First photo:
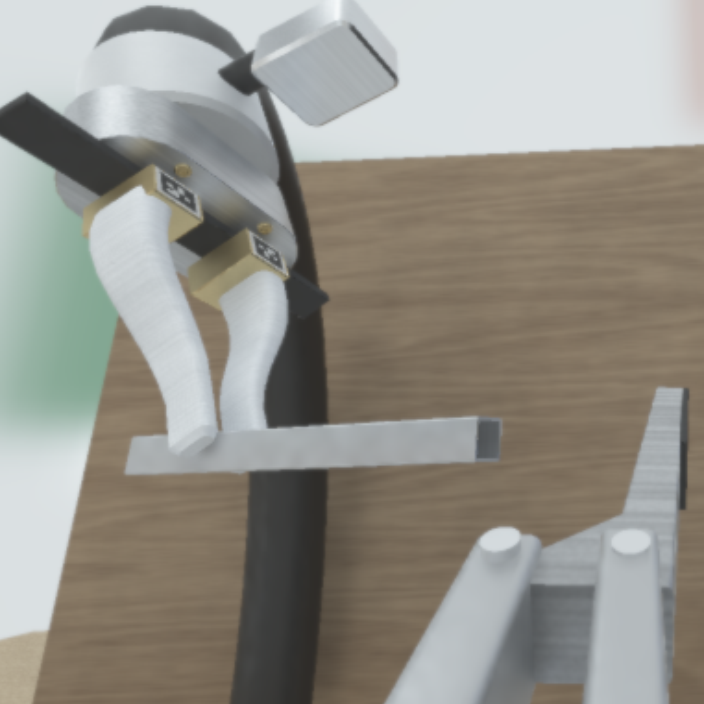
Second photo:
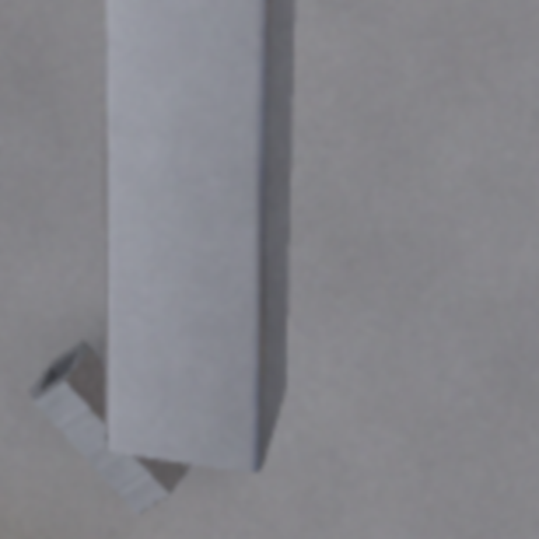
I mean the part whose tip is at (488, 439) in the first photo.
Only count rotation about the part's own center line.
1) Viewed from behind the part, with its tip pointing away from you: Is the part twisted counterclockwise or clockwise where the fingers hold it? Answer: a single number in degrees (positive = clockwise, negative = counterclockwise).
17

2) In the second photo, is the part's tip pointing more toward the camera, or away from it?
away

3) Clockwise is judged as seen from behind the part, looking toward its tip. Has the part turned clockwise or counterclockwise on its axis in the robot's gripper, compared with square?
clockwise
